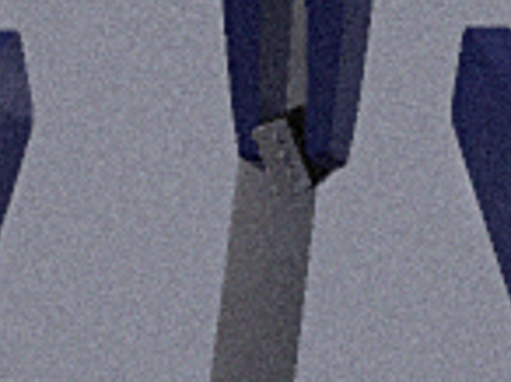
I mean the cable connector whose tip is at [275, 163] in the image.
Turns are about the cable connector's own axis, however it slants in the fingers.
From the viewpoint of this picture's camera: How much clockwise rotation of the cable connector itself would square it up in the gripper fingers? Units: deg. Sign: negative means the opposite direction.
16
